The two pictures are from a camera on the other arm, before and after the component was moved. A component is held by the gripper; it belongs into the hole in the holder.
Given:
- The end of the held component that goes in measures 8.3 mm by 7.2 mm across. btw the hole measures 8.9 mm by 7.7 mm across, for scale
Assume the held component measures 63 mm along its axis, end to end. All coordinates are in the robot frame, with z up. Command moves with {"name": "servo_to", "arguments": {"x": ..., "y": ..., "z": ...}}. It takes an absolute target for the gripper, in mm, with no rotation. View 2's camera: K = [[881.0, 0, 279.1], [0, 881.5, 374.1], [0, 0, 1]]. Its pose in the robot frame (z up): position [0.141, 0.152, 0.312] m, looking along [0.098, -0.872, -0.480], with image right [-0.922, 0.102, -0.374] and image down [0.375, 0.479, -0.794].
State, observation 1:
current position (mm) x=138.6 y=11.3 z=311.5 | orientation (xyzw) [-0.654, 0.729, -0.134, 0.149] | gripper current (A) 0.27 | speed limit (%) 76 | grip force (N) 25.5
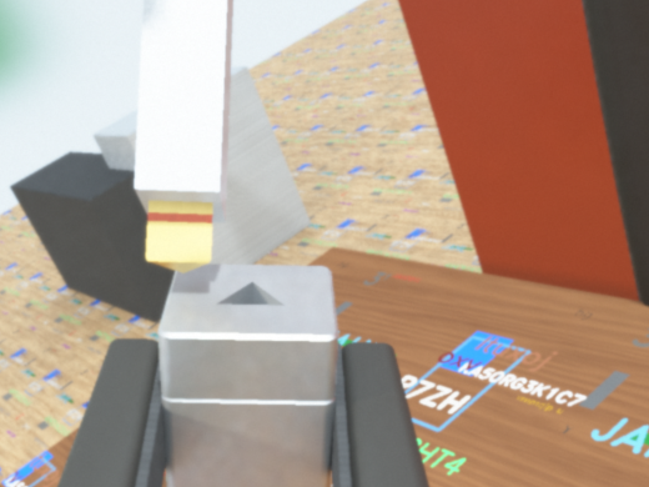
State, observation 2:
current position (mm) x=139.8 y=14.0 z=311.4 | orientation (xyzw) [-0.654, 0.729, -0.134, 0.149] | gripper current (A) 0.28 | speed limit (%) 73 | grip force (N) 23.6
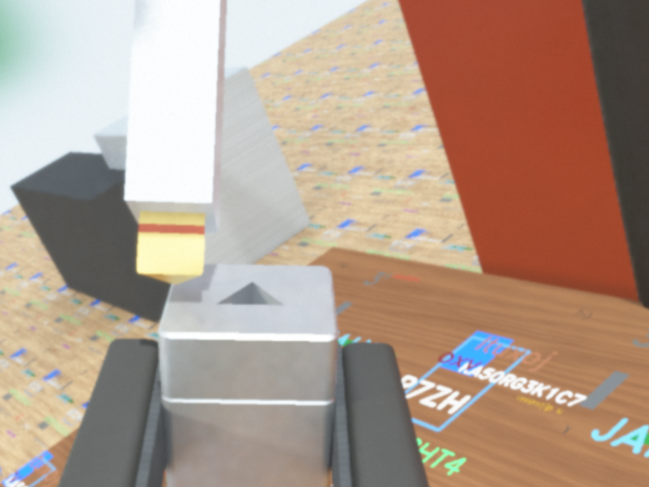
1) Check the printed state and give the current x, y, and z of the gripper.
x=139.8 y=14.0 z=311.4

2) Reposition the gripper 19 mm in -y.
{"name": "servo_to", "arguments": {"x": 139.8, "y": -5.0, "z": 311.4}}
